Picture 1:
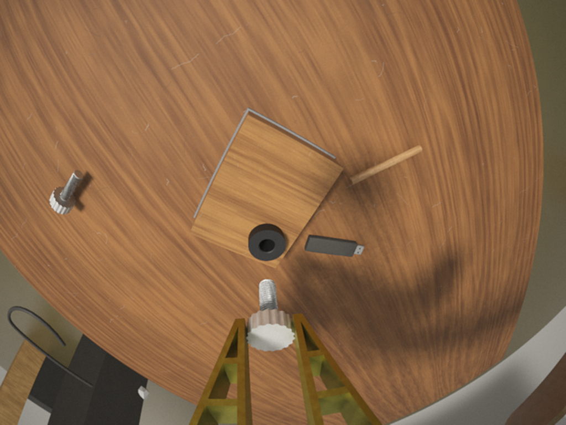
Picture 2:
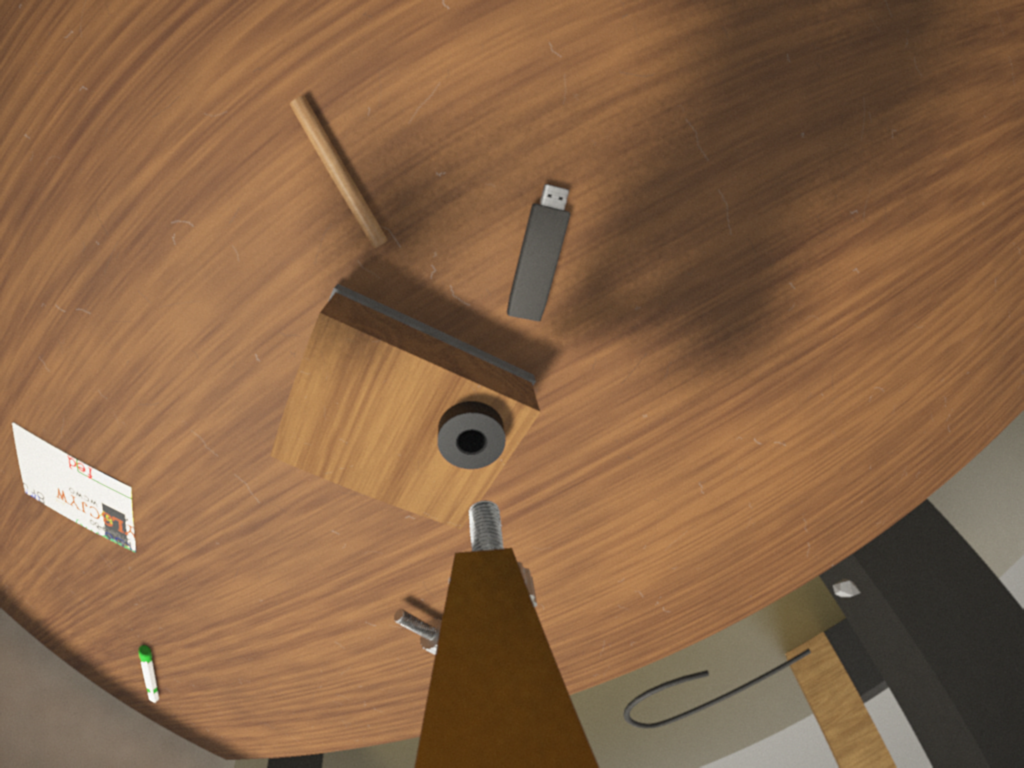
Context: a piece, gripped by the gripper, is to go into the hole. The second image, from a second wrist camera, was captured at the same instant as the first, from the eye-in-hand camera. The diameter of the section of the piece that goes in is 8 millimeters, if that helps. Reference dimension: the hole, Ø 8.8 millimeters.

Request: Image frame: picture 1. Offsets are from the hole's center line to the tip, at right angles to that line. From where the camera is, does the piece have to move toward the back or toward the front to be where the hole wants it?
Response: front
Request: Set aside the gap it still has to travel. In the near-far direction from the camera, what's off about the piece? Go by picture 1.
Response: It's too far from the camera.
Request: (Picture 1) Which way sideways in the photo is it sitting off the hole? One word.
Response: left
